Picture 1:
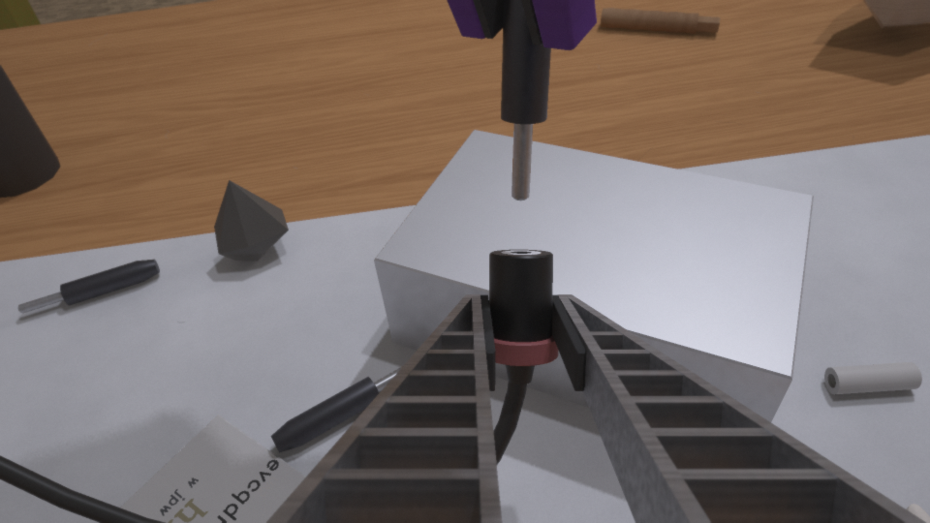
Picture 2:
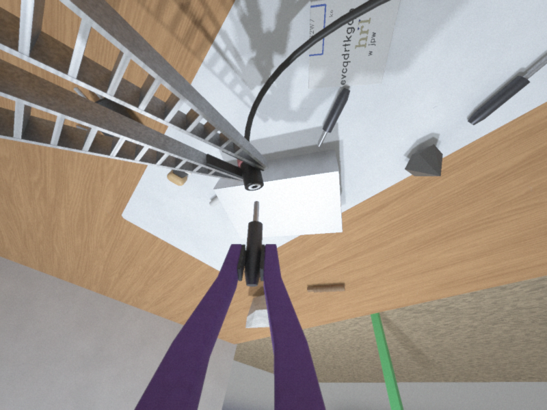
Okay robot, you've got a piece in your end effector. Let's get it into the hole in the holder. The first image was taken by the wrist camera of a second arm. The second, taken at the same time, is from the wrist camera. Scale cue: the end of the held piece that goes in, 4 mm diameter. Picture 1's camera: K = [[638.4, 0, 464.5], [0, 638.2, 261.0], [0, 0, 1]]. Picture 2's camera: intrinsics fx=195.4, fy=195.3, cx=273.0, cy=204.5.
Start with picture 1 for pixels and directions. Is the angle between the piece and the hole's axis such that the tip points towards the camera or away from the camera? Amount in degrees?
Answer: away, 20 degrees

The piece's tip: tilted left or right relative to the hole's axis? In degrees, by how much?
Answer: left, 2 degrees

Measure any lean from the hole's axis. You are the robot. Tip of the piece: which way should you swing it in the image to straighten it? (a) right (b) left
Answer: a

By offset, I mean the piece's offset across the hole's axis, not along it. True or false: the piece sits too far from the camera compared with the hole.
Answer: False

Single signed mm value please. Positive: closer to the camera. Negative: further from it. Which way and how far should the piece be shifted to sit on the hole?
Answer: -2

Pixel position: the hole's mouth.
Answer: (521, 252)

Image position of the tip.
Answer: (520, 198)

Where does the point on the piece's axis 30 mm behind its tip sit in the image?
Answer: (526, 58)

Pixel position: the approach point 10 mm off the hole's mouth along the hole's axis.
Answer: (521, 208)

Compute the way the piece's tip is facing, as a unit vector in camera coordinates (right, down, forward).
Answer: [0.00, 0.89, 0.47]

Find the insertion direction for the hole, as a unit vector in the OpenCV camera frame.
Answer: [0.00, 0.99, 0.13]

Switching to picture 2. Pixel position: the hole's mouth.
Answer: (254, 186)

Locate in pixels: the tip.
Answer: (256, 201)

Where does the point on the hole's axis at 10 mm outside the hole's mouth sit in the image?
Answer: (257, 199)

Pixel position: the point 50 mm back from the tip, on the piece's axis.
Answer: (252, 274)

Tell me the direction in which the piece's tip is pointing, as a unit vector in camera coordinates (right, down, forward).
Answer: [0.00, -0.83, 0.56]

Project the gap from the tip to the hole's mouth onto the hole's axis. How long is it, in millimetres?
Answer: 12 mm

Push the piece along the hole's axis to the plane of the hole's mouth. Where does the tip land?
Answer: (253, 186)

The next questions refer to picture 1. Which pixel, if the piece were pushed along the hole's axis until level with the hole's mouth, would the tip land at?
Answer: (519, 253)

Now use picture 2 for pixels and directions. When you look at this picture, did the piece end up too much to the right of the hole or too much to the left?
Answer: left
